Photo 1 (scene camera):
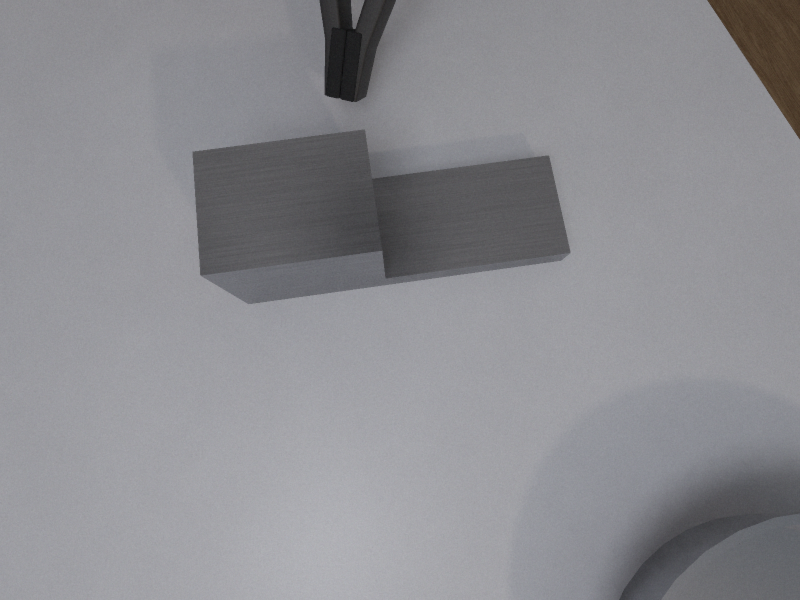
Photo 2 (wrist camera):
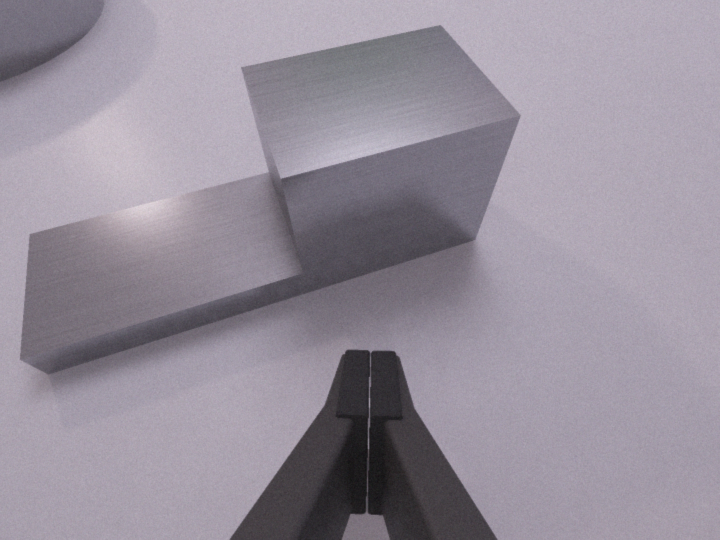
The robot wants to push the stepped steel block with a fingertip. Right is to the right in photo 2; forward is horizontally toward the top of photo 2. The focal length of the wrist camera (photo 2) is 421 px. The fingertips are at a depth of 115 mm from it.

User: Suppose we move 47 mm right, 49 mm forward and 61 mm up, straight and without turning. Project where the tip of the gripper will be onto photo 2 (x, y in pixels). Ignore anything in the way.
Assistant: (589, 74)

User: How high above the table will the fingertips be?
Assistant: 75 mm

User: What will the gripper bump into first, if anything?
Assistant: Nothing

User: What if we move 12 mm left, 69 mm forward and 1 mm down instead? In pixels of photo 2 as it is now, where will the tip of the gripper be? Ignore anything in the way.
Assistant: (335, 202)
